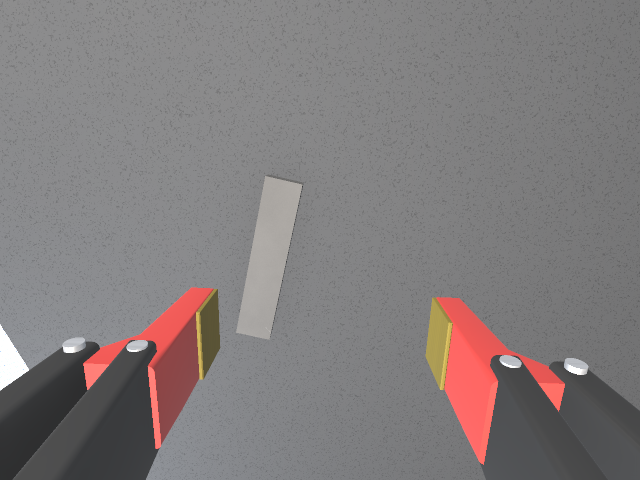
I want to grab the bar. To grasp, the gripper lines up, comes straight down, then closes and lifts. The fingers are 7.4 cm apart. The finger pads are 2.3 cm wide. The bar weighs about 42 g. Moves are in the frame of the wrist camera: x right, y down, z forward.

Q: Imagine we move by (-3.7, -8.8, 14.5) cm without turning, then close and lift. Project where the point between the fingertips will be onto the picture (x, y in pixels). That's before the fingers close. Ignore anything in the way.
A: (270, 159)

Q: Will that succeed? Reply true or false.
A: false

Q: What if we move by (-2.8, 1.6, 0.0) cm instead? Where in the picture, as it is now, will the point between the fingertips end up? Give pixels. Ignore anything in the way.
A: (244, 369)

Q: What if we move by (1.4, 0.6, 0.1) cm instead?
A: (363, 337)

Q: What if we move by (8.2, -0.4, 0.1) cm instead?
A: (553, 310)

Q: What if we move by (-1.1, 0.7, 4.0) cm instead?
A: (299, 319)
